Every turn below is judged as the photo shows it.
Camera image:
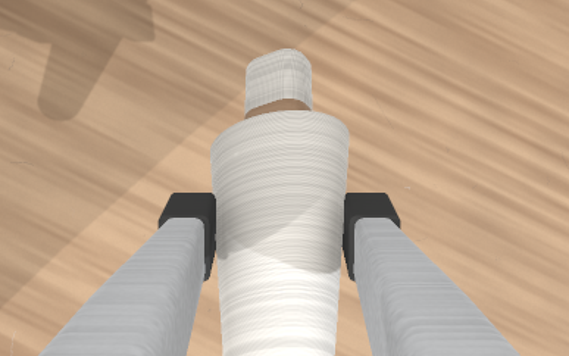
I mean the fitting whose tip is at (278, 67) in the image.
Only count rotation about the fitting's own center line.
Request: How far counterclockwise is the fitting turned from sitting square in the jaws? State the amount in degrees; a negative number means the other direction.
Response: +29

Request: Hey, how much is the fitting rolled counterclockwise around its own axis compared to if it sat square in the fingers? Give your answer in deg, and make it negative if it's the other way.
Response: +29
